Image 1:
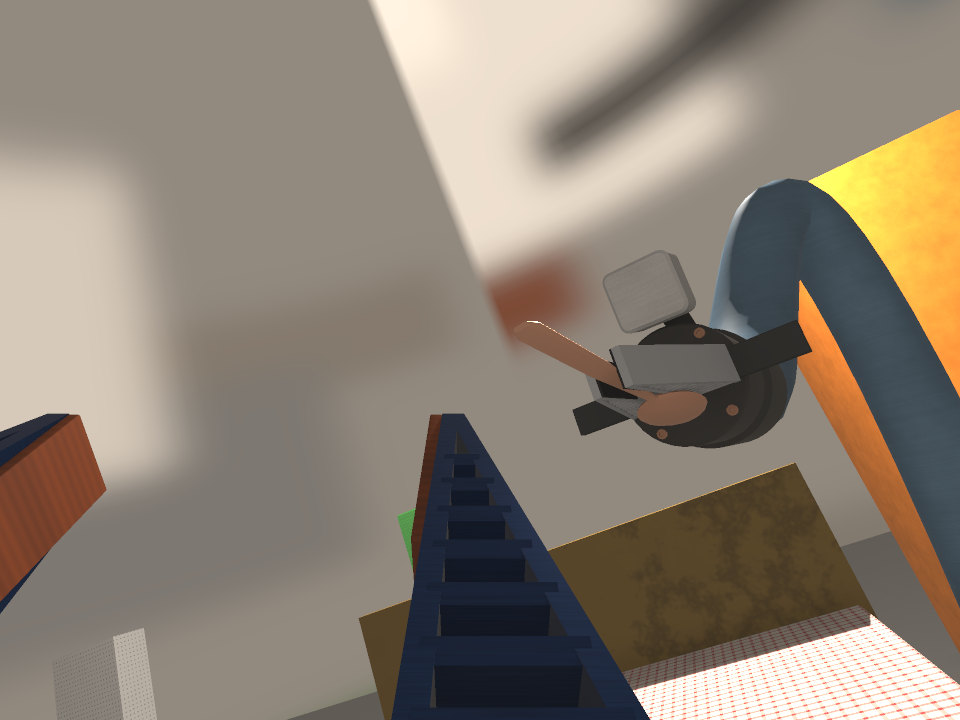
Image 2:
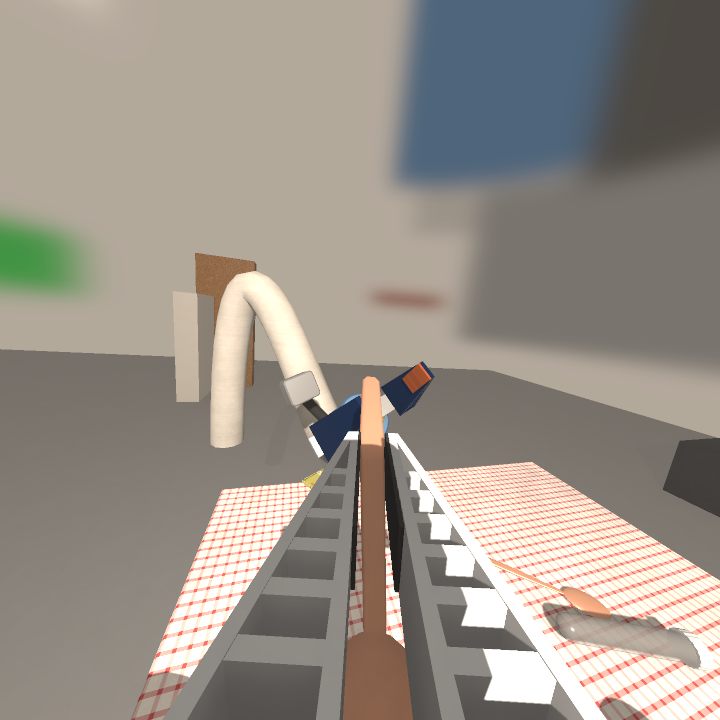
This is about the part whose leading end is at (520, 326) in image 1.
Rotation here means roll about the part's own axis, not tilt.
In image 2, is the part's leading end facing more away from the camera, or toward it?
Away

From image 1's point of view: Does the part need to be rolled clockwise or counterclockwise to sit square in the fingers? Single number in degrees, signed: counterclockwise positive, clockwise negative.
-4

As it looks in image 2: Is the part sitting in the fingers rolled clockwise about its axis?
Yes
